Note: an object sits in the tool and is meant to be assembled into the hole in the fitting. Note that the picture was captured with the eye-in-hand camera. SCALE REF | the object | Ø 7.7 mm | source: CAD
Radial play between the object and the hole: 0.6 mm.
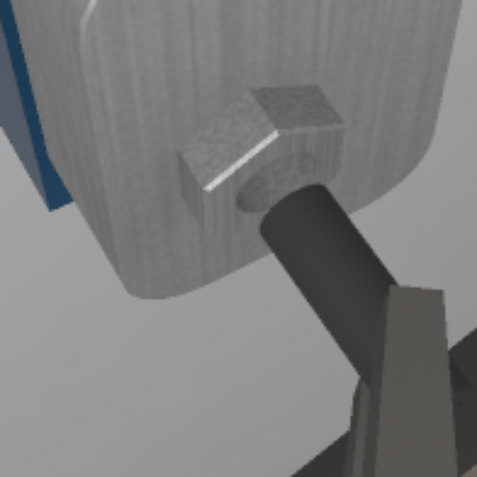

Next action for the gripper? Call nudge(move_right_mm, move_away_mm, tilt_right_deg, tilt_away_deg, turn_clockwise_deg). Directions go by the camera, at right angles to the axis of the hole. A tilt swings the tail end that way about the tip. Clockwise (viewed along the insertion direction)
nudge(0.2, -0.4, -2, 0, 0)
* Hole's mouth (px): (277, 182)
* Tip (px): (294, 211)
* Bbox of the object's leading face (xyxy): [259, 184, 328, 238]
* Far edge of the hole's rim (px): (288, 199)
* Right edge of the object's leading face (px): (327, 188)
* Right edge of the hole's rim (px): (315, 157)
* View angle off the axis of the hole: 63 degrees
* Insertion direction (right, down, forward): [-0.55, -0.74, 0.38]
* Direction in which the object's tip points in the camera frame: [-0.58, -0.72, 0.37]
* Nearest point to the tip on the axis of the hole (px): (294, 209)
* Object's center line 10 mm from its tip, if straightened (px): (348, 293)
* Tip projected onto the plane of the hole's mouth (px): (276, 185)
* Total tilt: 2 degrees
